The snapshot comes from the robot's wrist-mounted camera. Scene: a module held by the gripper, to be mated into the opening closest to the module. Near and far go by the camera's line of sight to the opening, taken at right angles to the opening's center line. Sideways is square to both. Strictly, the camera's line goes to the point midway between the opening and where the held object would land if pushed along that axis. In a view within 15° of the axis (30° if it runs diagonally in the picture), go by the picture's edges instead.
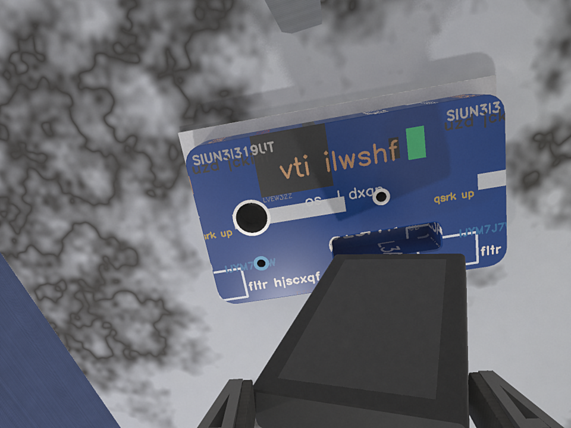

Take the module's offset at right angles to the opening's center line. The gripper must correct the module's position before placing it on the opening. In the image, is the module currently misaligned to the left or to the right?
To the left
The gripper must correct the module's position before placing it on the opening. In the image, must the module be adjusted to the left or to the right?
To the right
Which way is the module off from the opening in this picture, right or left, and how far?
Left, 1.3 mm
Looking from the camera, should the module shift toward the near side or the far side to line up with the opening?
Far side
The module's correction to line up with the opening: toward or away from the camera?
Away
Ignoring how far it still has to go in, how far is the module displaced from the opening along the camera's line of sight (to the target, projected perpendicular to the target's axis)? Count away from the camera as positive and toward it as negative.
-4.8 mm
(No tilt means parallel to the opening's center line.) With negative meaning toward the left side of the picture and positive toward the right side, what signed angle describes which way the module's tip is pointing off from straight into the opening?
+20°
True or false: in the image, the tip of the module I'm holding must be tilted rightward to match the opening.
False
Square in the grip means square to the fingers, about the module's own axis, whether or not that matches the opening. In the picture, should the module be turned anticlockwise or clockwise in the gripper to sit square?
clockwise
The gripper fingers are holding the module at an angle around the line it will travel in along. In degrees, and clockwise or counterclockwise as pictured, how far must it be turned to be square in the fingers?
8 degrees, clockwise
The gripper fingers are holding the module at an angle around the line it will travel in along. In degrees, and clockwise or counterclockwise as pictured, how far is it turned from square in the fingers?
8 degrees, counterclockwise
